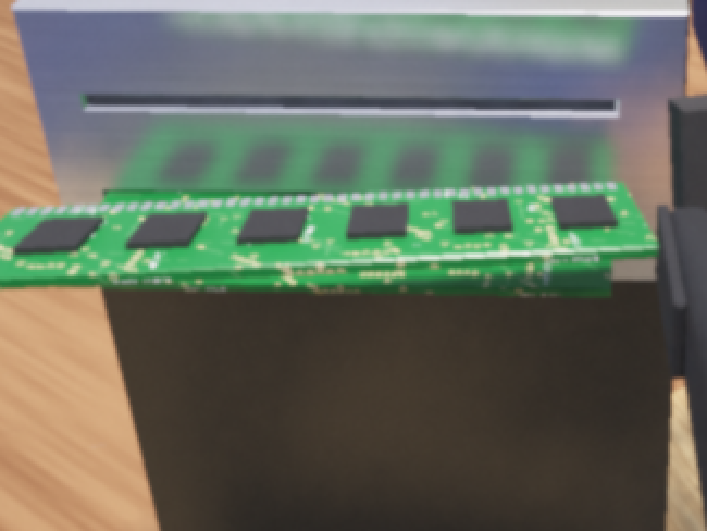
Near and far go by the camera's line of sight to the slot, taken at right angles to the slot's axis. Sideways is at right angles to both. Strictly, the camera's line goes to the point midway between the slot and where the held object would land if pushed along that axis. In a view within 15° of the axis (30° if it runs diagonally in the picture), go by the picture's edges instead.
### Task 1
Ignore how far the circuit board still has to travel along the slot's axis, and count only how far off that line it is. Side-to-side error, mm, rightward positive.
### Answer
2.3 mm
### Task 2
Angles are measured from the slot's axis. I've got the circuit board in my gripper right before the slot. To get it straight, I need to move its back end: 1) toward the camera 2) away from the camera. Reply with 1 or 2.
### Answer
2
